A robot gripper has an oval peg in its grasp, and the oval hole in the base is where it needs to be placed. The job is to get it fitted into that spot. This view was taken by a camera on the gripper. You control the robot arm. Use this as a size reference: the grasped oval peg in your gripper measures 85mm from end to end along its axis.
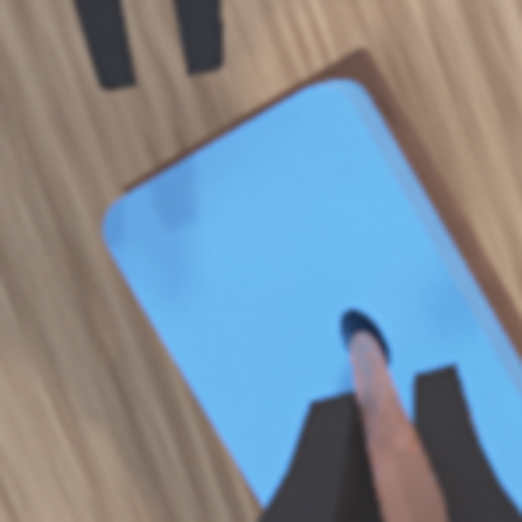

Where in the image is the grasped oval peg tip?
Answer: (368, 365)
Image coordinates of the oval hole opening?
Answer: (365, 342)
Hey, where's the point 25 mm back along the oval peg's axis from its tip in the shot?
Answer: (376, 391)
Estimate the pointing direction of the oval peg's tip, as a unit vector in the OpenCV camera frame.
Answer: [-0.05, -0.10, 0.99]
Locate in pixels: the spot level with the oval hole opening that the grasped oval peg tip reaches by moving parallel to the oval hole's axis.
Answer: (371, 353)
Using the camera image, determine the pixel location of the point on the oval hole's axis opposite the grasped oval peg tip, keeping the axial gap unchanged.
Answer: (361, 353)
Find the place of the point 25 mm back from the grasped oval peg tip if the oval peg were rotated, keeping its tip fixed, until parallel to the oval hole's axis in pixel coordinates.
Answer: (354, 414)
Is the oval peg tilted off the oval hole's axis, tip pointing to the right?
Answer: No
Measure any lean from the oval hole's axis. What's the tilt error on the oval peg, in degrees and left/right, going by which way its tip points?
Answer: 5° left
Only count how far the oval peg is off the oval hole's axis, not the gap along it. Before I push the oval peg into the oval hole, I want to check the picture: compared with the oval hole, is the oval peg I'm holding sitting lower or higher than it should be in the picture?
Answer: lower
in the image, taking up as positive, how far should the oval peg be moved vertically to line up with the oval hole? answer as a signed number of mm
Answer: +1.4 mm
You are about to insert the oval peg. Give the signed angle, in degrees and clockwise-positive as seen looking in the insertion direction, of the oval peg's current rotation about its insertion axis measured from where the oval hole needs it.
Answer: +14°
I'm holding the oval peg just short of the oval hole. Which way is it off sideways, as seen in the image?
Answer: Right.
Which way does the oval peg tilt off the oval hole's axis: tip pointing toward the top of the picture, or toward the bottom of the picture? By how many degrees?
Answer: 5 deg down
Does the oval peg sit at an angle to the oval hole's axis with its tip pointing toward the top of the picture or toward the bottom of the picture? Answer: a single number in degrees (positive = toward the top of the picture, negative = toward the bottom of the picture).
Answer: -5
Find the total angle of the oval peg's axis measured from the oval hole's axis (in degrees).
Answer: 7
